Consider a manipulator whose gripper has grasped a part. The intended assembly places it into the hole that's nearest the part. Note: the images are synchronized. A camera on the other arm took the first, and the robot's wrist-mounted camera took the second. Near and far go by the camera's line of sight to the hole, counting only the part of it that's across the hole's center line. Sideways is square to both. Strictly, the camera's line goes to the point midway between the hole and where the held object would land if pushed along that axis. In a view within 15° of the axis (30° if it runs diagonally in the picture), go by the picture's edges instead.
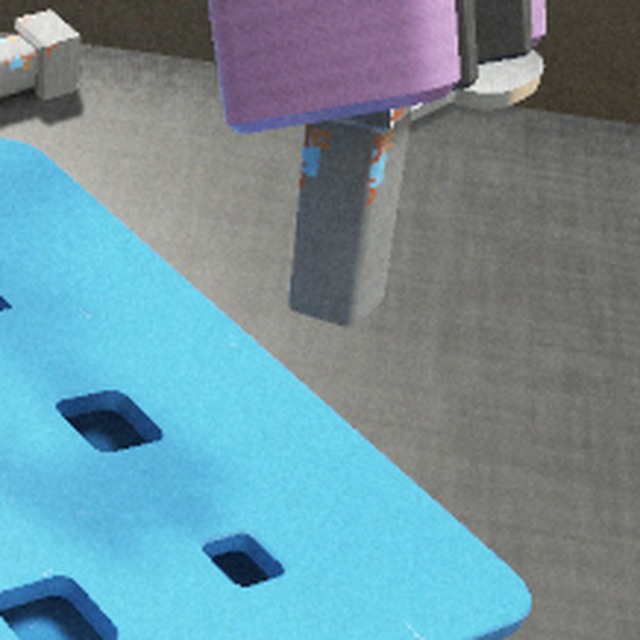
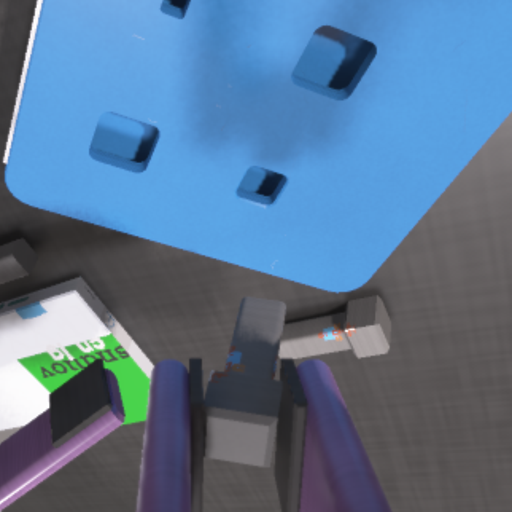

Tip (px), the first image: x=336, y=300
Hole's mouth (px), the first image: x=244, y=557
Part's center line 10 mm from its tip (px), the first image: x=347, y=209
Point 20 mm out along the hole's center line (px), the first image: x=301, y=422
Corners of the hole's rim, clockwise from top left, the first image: x=198, y=543, x=248, y=528, x=291, y=571, x=240, y=587
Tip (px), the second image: x=262, y=316
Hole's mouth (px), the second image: x=261, y=187
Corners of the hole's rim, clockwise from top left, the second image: x=250, y=165, x=289, y=178, x=270, y=208, x=233, y=196
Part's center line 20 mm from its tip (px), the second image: x=245, y=394
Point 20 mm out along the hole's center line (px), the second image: x=264, y=260
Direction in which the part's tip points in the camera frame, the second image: [0.20, -0.69, 0.70]
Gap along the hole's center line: 35 mm
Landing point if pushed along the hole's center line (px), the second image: x=256, y=181
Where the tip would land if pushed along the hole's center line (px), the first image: x=231, y=555

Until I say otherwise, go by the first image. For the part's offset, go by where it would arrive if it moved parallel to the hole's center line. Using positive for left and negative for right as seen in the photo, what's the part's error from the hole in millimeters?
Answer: +2 mm

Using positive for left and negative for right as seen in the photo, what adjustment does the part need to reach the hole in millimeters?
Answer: -2 mm

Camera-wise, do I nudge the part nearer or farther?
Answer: farther

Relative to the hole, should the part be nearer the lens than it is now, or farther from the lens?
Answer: Farther

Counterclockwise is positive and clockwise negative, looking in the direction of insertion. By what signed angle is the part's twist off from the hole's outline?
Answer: +21°

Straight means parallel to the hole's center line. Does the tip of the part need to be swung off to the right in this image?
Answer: No.

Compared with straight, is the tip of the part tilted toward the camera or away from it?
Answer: The tip is tilted 7° away from the camera.

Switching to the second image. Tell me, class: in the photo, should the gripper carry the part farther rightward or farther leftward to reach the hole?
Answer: It should carry it farther rightward.

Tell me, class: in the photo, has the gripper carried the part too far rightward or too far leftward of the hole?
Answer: It has carried it too far leftward.

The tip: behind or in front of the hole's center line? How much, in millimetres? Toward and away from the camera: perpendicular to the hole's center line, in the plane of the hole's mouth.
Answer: 2 mm in front

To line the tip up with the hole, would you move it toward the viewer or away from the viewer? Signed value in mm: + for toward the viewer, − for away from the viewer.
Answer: -2
